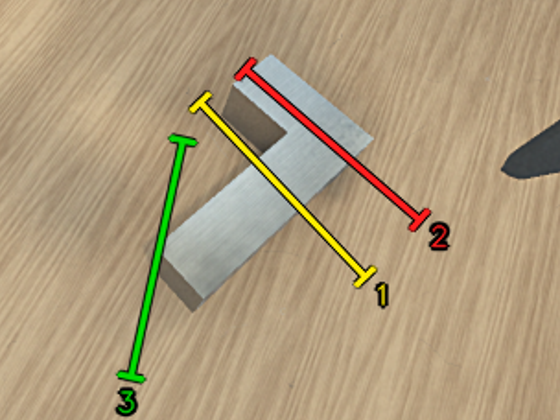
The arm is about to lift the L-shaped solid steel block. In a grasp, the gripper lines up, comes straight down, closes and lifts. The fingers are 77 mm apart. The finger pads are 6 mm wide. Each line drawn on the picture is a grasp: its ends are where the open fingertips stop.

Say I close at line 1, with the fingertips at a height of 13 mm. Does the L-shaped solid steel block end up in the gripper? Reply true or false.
true
